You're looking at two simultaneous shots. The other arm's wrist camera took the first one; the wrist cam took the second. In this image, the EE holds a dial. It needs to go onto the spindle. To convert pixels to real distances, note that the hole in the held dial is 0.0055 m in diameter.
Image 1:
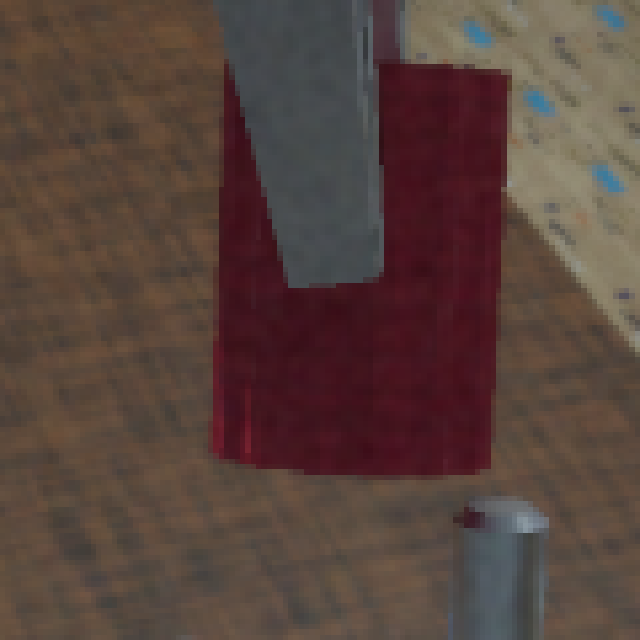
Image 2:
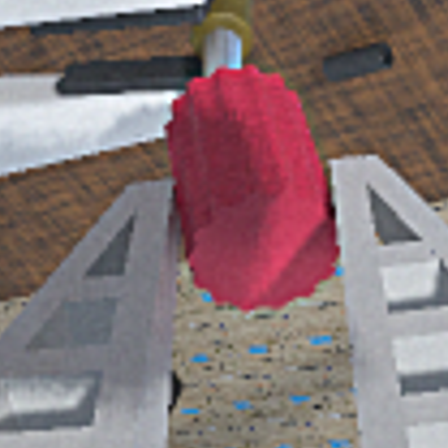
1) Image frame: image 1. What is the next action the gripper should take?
Swing the dial's back end 8 deg toward the camera, pivoting on its leading end. Move the dial 8 mm right and 3 mm toward the camera. Then slide it straight on.
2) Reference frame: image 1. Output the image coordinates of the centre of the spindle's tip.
(501, 506)
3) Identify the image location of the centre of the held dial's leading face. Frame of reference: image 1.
(350, 459)
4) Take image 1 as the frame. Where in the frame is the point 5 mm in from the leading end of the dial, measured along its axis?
(354, 369)
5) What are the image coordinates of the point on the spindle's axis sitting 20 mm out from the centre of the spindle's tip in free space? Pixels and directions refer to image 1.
(516, 138)
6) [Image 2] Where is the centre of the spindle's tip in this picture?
(221, 177)
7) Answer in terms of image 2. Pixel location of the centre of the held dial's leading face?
(233, 123)
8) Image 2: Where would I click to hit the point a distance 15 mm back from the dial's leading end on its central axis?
(255, 210)
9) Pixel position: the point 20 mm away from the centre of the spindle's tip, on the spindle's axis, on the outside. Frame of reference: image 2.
(220, 299)
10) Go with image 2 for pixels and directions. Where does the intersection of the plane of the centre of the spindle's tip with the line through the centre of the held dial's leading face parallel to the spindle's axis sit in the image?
(233, 115)
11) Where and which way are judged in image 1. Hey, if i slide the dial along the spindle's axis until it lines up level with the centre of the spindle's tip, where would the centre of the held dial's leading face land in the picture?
(350, 485)
